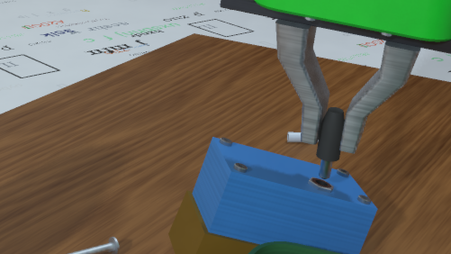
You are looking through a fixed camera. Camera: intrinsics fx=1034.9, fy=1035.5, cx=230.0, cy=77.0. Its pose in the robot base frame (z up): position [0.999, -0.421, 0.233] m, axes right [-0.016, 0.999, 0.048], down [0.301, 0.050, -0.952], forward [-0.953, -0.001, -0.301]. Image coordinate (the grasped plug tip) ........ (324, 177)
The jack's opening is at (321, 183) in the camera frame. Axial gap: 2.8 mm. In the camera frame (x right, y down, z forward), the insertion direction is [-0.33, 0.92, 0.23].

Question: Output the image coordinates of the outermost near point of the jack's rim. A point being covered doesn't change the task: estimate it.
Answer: (320, 184)
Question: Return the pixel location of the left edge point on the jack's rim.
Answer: (315, 180)
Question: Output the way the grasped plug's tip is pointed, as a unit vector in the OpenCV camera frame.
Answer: [-0.13, 0.93, 0.35]
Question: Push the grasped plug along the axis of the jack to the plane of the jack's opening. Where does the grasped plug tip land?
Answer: (321, 182)
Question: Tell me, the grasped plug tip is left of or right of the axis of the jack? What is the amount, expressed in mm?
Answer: right, 0.1 mm
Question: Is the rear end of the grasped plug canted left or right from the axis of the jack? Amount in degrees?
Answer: left, 10°
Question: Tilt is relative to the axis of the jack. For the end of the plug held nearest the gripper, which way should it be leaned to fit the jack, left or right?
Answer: right
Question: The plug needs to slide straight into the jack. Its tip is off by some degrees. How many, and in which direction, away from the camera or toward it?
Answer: 9 degrees, away from the camera.
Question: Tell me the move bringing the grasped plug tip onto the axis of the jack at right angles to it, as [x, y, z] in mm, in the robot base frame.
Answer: [0.8, -0.2, 0.1]
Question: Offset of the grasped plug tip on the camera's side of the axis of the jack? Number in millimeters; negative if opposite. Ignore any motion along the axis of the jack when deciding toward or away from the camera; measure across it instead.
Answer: -0.8
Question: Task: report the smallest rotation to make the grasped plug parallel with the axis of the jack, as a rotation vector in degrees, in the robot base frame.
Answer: [-12, -7, 1]
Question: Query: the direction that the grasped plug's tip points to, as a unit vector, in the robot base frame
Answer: [-0.06, -0.08, -1.00]
